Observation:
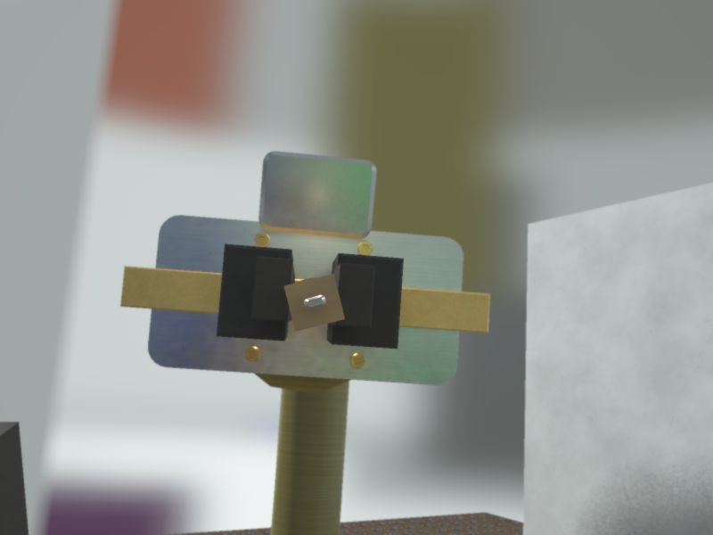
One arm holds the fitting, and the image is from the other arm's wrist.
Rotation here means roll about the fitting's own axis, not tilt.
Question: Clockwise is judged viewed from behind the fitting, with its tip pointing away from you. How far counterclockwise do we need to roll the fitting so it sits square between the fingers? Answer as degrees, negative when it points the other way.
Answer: +18
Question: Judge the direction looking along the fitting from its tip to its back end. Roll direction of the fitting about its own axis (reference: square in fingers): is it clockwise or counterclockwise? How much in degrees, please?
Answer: counterclockwise, 18°
